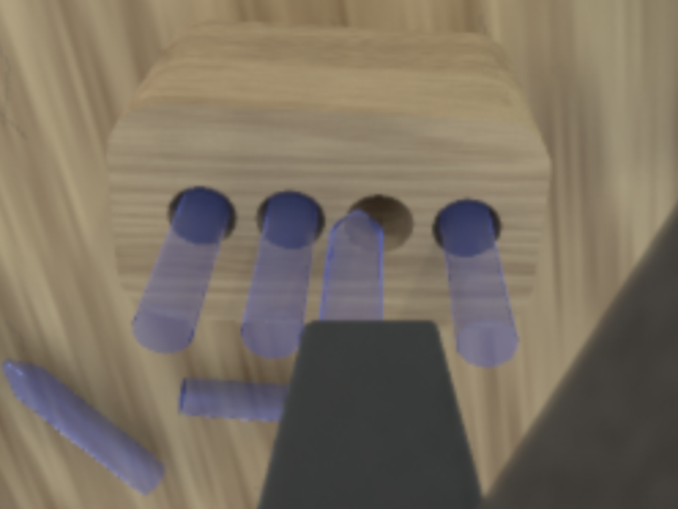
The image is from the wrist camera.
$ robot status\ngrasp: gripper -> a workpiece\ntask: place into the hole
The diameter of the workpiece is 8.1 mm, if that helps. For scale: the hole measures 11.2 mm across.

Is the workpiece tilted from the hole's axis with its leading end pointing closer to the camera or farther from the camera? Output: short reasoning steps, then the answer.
Leading end at (357, 215)
20 mm back along its center line: (353, 287)
If it were straight, that would be at (354, 299)
The difference has a component of 11.9 px closer to the camera
At about 5.98 px/mm, that's 11.9 / 5.98 = 2.0 mm
Its rear end leans asin(2.0 / 20) = 6° that way, so its leading end points farther from the camera
=> Farther
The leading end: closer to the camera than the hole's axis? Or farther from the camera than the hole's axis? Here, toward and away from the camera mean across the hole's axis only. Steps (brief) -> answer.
Leading end at (357, 215), hole at (378, 224)
Gap along the axis ≈ 1.3 mm
Pushed straight in, it lands at (357, 211)
Its miss has a component of 13.0 px closer to the camera
Scale that way ≈ 5.27 px/mm
Offset = 13.0 / 5.27 = 2.5 mm
=> Closer
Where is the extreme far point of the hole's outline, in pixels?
(378, 253)
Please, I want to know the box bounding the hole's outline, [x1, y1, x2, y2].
[344, 194, 413, 253]
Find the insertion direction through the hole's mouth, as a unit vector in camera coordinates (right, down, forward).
[0.00, -0.39, 0.92]
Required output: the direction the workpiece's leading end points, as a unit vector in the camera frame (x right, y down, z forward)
[0.01, -0.29, 0.96]
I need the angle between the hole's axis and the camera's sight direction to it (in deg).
34
